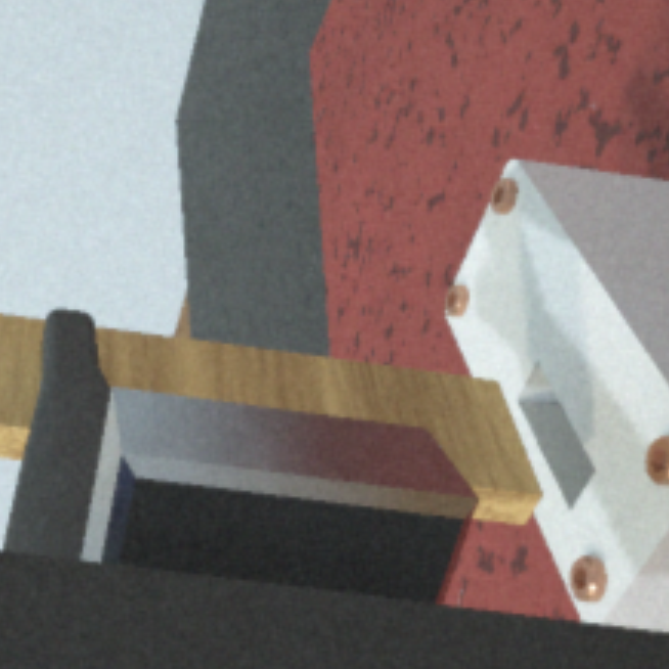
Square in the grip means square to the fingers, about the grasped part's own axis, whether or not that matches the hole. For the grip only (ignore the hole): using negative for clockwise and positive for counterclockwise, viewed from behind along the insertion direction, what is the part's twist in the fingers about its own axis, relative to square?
-19.0°
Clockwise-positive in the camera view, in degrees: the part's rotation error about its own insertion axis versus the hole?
3.8°
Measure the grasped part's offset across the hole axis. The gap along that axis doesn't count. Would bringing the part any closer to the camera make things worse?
Yes
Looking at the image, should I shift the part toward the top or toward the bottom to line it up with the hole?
Shift it toward the top of the image.
